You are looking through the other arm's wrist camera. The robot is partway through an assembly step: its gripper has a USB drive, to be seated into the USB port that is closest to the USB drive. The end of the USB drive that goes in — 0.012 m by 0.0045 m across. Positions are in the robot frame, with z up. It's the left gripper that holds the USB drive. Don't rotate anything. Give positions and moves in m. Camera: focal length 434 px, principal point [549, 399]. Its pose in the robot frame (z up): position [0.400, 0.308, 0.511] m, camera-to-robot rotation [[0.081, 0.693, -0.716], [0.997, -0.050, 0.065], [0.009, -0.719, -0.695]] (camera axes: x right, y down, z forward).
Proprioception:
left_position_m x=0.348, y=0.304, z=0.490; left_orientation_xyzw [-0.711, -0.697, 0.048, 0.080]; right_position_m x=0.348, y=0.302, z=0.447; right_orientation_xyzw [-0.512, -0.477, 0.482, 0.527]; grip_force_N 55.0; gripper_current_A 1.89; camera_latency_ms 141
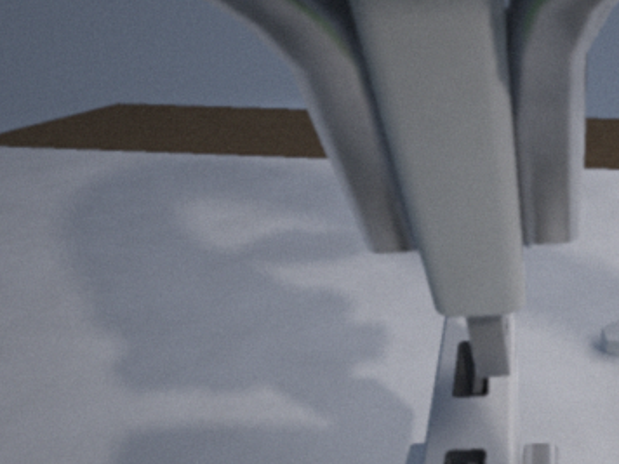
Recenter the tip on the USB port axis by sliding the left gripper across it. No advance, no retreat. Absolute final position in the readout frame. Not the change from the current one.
x=0.344, y=0.300, z=0.490
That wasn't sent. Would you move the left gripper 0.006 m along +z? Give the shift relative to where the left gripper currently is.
x=0.000, y=0.000, z=0.006
